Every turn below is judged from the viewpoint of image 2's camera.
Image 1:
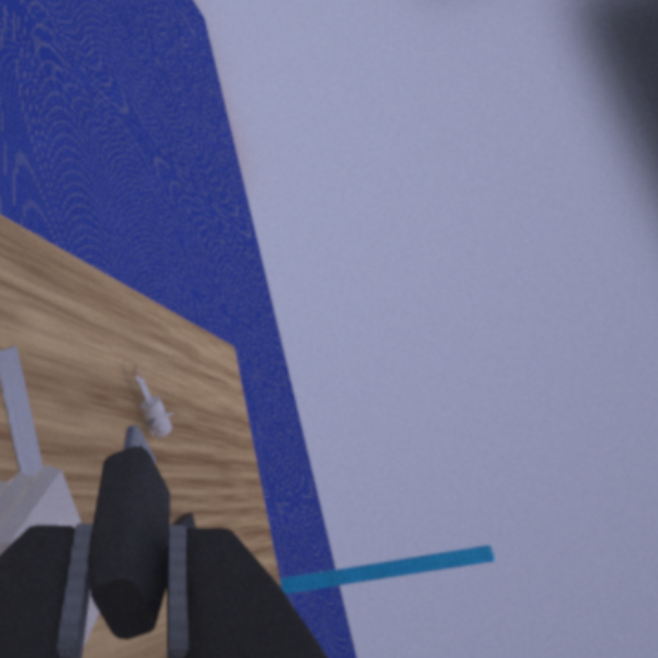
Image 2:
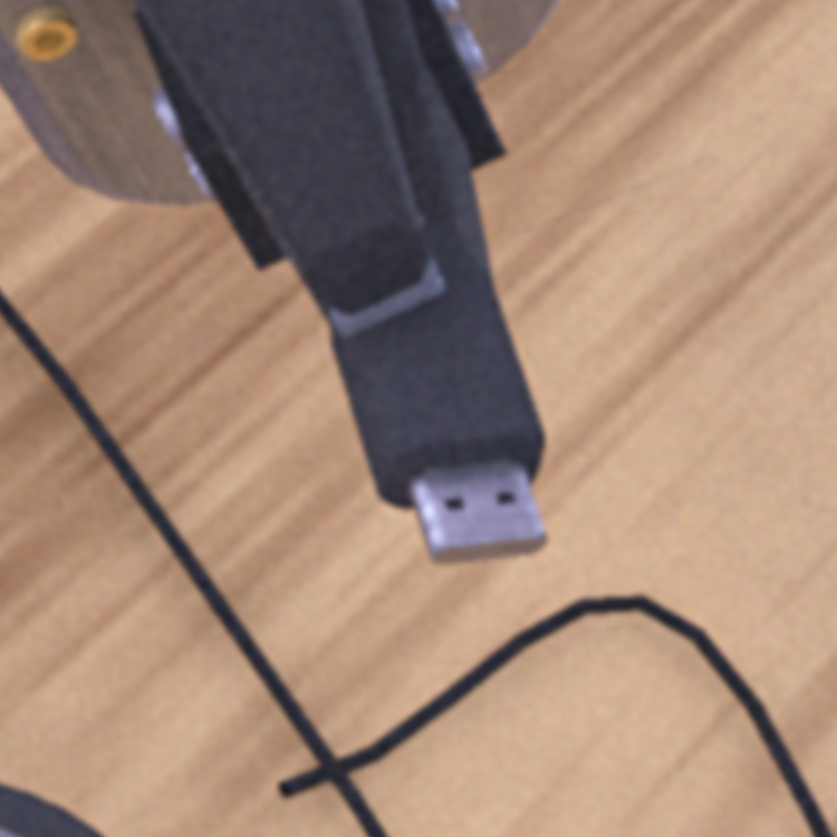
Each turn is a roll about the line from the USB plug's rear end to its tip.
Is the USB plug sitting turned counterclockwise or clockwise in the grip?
Clockwise

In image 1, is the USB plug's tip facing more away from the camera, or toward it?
Away

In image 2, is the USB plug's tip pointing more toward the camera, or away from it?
Toward
